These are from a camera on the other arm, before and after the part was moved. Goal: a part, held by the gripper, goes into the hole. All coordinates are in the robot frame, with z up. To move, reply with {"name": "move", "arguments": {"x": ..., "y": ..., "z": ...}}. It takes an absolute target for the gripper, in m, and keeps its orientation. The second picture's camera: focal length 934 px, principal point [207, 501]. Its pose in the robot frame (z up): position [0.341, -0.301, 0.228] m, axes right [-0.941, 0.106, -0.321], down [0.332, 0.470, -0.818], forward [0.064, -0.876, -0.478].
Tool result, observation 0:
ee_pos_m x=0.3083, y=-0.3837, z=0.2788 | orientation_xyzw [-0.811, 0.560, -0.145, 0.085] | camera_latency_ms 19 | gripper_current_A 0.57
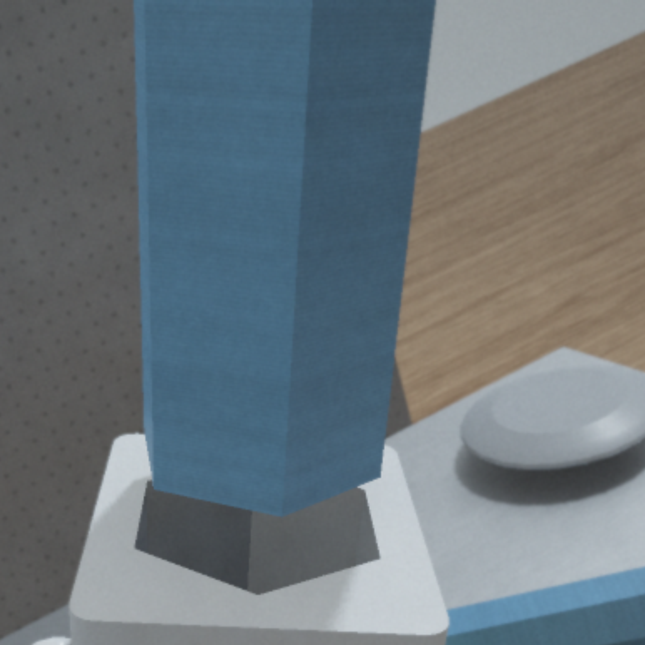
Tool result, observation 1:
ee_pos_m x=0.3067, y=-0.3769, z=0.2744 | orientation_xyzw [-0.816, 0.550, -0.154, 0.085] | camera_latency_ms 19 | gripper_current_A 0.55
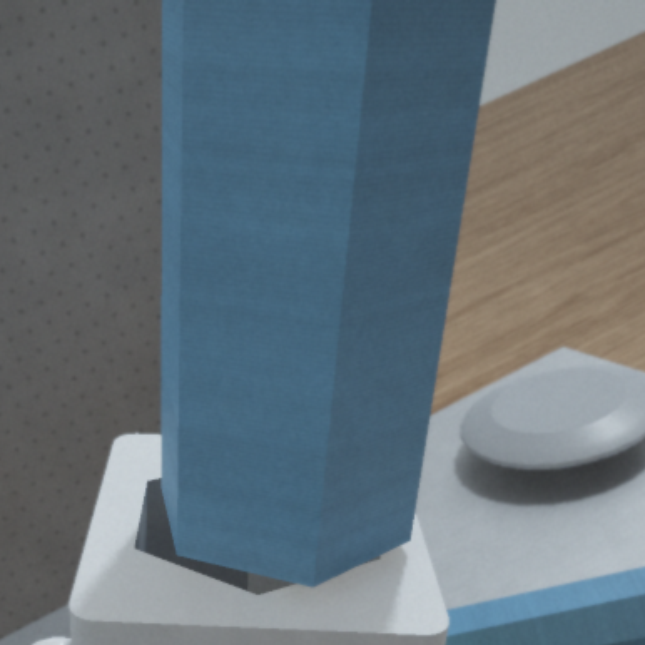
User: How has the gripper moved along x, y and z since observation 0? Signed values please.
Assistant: x=-0.0016, y=0.0068, z=-0.0044
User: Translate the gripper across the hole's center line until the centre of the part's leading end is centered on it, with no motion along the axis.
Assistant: {"name": "move", "arguments": {"x": 0.3087, "y": -0.3783, "z": 0.2752}}
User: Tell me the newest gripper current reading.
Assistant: 0.55 A
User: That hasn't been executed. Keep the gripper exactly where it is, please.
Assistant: {"name": "move", "arguments": {"x": 0.3067, "y": -0.3769, "z": 0.2744}}
